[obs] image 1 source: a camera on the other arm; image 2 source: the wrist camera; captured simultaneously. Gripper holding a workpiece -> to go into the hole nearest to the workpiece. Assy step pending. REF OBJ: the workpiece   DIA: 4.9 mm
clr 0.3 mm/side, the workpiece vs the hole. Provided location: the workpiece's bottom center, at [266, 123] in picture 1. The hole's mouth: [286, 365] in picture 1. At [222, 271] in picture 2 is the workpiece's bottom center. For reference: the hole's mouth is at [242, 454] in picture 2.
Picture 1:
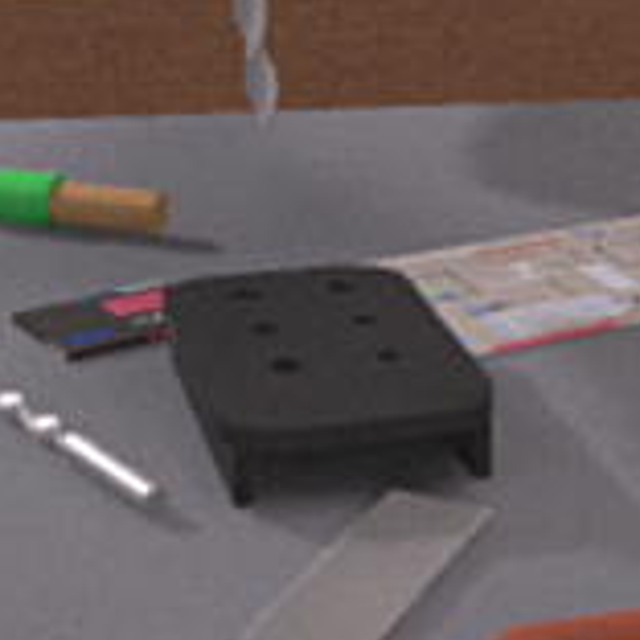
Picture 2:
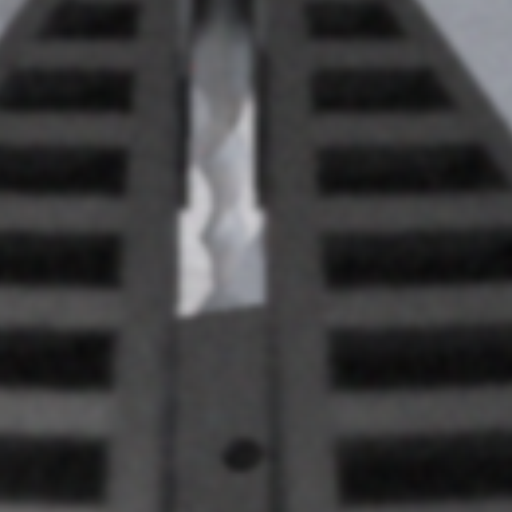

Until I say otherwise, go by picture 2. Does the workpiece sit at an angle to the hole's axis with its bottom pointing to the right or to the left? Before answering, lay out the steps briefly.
Bottom at [222, 271]
30 mm back along its center line: [222, 85]
If it were straight, that would be at [179, 70]
The difference has a component of 37.5 px to the right
At about 11.3 px/mm, that's 37.5 / 11.3 = 3.3 mm
Its rear end leans asin(3.3 / 30) = 6° that way, so its bottom points to the left
So: Left

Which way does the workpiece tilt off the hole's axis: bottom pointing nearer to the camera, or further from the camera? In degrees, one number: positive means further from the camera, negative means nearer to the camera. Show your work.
If it were straight, the workpiece would be seen about 38° from end-on
It's seen about 33° from end-on
Its rear end leans 38 - 33 = 5° nearer to the camera, so its bottom points further from the camera
So: 5

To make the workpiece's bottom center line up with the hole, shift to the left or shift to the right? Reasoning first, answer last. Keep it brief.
Bottom at [222, 271], hole at [242, 454]
Gap along the axis ≈ 40.6 mm
Pushed straight in, it lands at [261, 456]
Its miss has a component of 18.9 px to the right
Scale that way ≈ 7.84 px/mm
Offset = 18.9 / 7.84 = 2.4 mm
So: Left
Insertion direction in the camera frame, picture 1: [0.00, 0.96, 0.28]
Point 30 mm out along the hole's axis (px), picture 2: [211, 326]
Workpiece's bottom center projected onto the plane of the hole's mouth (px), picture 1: [270, 365]

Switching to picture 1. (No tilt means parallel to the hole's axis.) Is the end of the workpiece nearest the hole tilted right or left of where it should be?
right

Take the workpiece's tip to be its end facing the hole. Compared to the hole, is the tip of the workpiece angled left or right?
Right.
